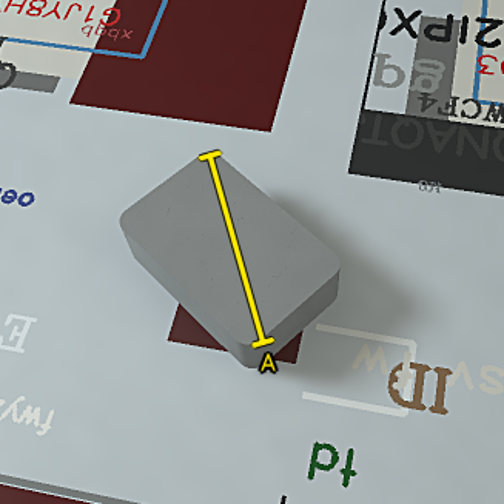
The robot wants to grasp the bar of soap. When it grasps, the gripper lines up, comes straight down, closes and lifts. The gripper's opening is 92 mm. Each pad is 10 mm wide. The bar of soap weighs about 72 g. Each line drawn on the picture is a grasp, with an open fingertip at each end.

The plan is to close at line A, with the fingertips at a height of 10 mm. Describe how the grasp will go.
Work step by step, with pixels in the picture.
Open fingertips: [209, 155] and [263, 342]
Way in: a finger hits the bar of soap at [273, 325].
Answer: A finger hits the bar of soap on the way in.
